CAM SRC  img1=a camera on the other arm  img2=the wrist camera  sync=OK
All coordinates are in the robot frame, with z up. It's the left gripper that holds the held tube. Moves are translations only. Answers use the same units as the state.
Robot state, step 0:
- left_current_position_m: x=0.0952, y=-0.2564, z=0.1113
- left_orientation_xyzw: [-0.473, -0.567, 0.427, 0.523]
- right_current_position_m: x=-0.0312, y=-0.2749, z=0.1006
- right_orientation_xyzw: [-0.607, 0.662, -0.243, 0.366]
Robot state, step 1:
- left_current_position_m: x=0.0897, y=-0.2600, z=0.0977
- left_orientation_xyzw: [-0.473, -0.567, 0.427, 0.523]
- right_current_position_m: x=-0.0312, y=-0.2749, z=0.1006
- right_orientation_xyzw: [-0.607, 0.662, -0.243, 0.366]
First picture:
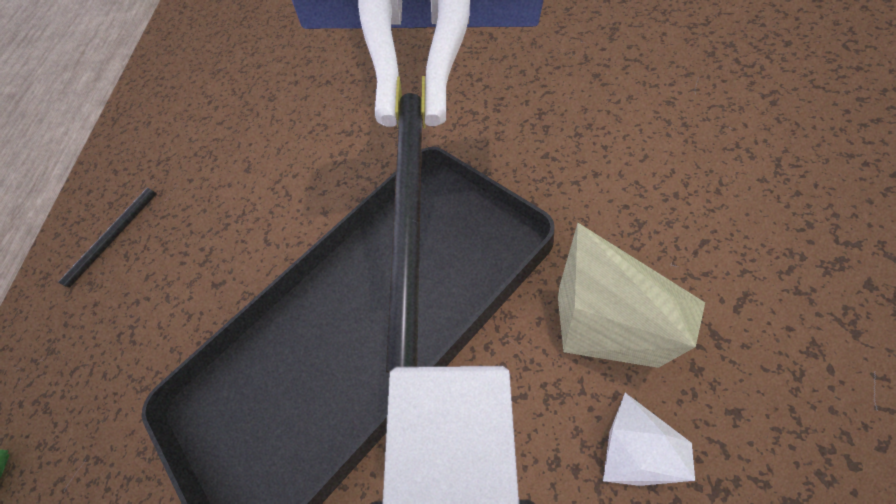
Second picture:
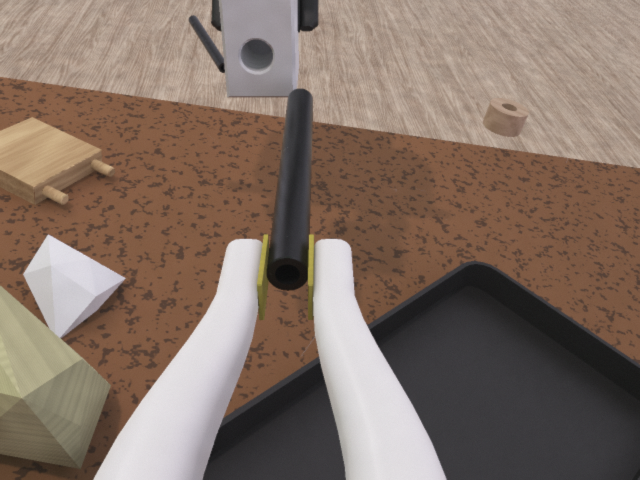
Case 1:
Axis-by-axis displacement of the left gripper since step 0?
x=-0.0055, y=-0.0036, z=-0.0136
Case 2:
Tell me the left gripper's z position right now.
0.0977
